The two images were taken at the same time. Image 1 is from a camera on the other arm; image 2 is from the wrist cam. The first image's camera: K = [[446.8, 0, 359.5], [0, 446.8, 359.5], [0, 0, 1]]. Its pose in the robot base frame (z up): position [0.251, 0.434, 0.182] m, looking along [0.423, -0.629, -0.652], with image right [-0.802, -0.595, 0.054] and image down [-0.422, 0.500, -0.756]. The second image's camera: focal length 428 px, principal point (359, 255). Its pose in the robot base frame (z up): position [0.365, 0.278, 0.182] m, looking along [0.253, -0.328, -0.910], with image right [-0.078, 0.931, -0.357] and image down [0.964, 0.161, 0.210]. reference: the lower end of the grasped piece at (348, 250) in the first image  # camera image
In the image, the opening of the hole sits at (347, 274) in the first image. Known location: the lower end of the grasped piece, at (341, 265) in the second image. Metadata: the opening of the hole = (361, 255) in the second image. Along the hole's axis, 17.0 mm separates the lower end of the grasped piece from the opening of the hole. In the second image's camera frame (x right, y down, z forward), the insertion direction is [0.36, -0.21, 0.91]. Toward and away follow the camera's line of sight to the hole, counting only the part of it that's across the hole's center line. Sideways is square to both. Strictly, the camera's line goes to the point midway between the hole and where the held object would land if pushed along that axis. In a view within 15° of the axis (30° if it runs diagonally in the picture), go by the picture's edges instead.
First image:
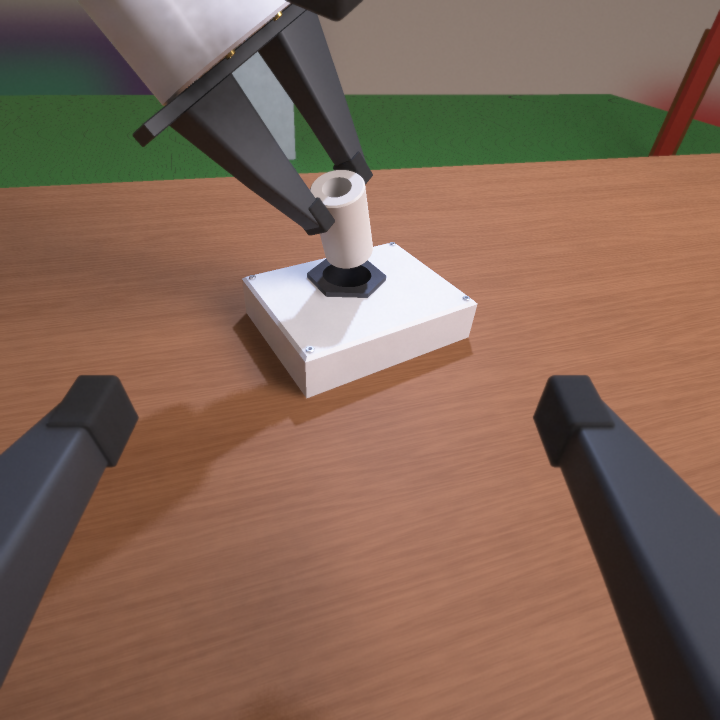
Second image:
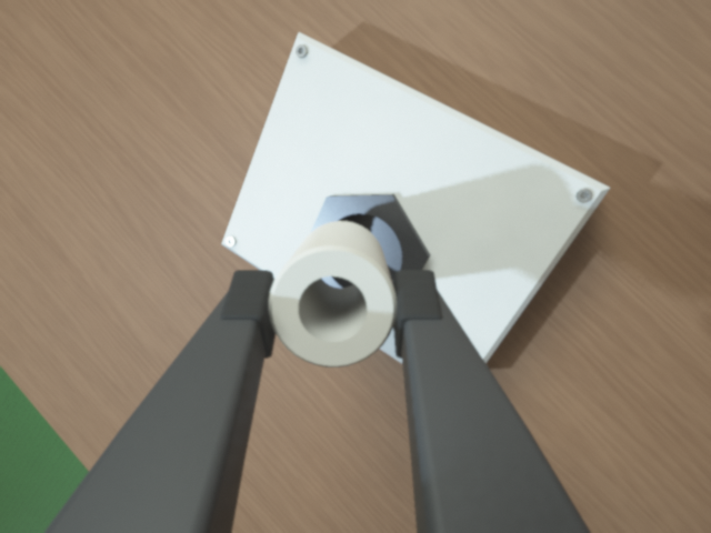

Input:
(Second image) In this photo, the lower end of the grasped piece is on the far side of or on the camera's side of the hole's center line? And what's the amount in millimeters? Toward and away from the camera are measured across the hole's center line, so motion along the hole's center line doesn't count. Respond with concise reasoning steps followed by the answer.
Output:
The second image: tip at (341, 265), hole at (361, 255)
The first image: tip at (348, 250), hole at (347, 274)
Let g be the gap along the axis, d the offset away from the second image's camera, and s the offset downward in the second image
s ≈ -0.6 mm
In the second image it looks 7.8 mm out along the axis: 0.41 g + 0.91 d = 7.8
In the first image it looks 15.2 mm out along the axis: 0.87 g + 0.5 d - 0.01 s = 15.2
Solving: g = 16.9 mm, d = 0.9 mm
Final answer: 0.9 mm to the far side
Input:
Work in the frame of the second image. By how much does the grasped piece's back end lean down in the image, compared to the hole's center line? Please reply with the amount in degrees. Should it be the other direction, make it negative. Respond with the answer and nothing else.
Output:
10
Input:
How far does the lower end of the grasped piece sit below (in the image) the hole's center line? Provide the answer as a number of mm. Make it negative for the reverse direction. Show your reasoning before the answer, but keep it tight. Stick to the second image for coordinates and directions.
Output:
Tip at (341, 265), hole at (361, 255)
Gap along the axis ≈ 17.0 mm
Pushed straight in, it lands at (358, 255)
Its miss has a component of 1.5 px up in the image
Scale that way ≈ 2.6 px/mm
Offset = 1.5 / 2.6 = 0.6 mm
Final answer: -0.6
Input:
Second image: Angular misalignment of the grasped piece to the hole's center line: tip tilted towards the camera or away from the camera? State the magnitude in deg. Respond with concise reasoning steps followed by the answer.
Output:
Tip at (341, 265)
30 mm back along its center line: (336, 288)
If it were straight, that would be at (299, 289)
The difference has a component of 28.6 px towards the camera
At about 3.04 px/mm, that's 28.6 / 3.04 = 9.4 mm
Its back end leans asin(9.4 / 30) = 18° that way, so its tip points away from the camera
Final answer: 18 degrees away
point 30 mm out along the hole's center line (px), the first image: (348, 231)
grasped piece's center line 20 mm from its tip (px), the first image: (344, 226)
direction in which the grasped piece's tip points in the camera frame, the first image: [0.12, 0.51, 0.85]
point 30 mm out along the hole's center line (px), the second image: (328, 274)
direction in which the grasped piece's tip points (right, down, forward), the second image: [0.00, -0.20, 0.98]
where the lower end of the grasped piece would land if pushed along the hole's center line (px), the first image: (347, 273)
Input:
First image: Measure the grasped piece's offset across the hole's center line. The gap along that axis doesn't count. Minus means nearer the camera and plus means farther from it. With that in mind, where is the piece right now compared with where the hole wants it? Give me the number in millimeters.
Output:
+1.0 mm
